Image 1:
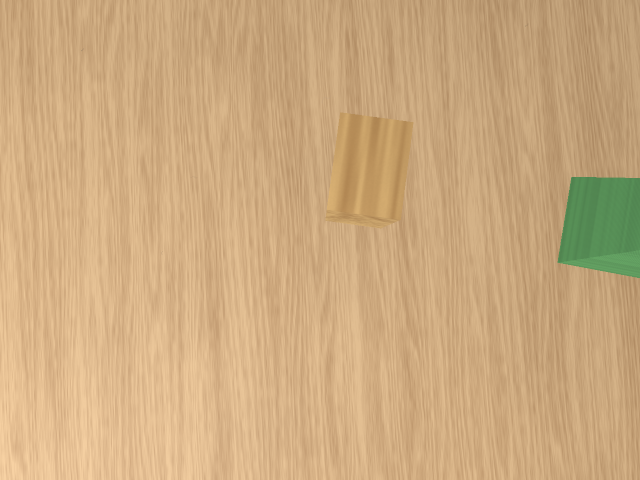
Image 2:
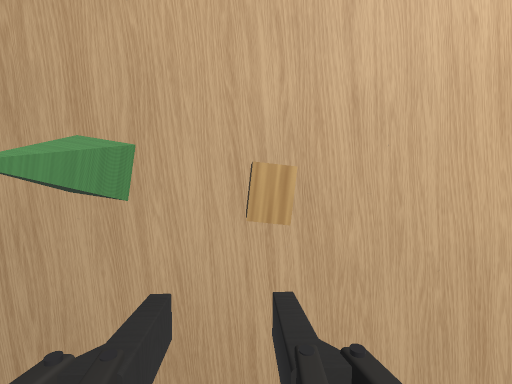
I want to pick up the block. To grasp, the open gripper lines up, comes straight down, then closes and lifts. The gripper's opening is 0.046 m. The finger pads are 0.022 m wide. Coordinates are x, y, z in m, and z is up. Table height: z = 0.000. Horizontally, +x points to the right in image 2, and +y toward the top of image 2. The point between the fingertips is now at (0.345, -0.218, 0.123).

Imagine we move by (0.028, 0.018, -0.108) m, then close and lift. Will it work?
No
